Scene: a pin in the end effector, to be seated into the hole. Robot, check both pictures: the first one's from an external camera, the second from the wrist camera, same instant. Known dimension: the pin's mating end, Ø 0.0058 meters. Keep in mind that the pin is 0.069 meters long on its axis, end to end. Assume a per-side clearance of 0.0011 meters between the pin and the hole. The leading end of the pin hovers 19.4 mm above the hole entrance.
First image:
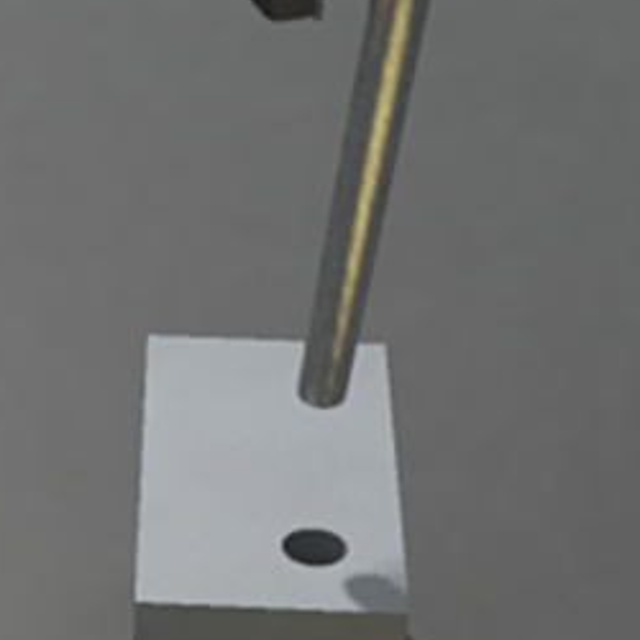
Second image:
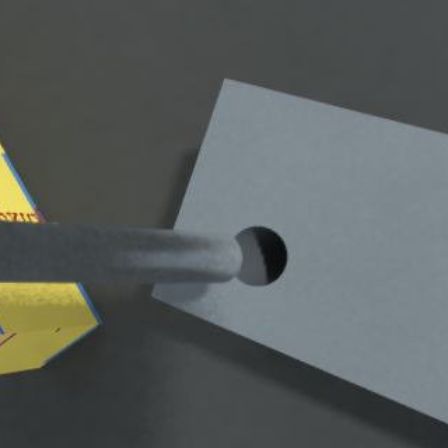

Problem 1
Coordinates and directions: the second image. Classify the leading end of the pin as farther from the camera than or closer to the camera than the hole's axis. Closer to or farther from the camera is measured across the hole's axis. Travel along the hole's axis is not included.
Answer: Closer
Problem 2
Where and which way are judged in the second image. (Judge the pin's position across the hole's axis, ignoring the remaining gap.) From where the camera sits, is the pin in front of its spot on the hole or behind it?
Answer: in front
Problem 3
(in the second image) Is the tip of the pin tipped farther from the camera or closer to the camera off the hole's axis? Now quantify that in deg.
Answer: 12° closer
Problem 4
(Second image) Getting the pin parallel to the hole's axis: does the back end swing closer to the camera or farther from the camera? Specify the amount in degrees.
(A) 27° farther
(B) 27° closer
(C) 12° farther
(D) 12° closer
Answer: D
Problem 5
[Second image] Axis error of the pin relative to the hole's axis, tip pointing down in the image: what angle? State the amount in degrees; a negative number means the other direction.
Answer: 1
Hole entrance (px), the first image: (314, 547)
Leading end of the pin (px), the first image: (321, 391)
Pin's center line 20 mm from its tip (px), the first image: (349, 252)
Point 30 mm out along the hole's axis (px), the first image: (340, 322)
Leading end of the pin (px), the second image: (219, 258)
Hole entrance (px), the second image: (257, 256)
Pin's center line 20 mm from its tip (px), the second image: (101, 254)
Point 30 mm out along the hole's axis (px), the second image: (151, 257)
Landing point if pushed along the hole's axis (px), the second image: (280, 257)
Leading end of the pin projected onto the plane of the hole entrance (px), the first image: (305, 532)
